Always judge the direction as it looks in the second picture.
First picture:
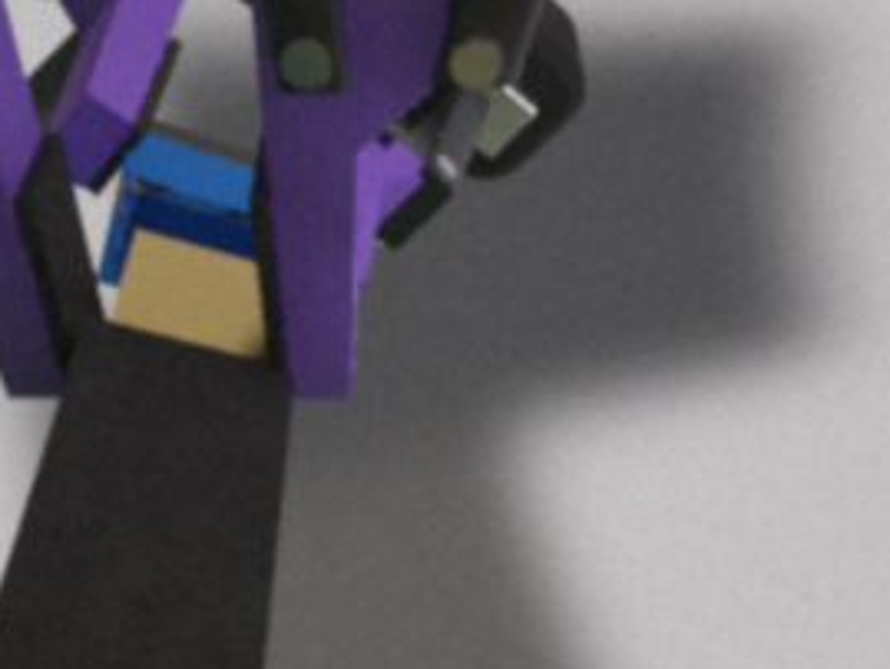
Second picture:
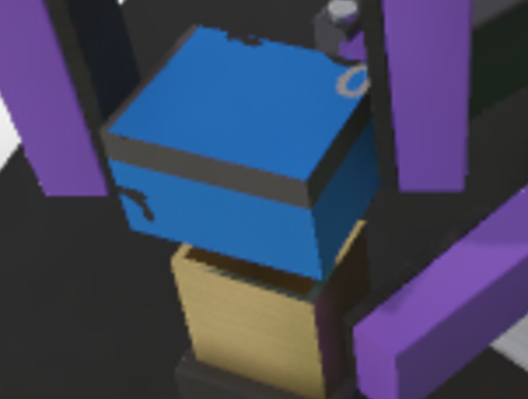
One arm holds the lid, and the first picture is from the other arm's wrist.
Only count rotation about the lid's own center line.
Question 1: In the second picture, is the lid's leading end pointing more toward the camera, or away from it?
away
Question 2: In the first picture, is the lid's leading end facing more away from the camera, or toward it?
toward
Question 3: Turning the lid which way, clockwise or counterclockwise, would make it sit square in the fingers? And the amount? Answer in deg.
counterclockwise, 19.9 degrees
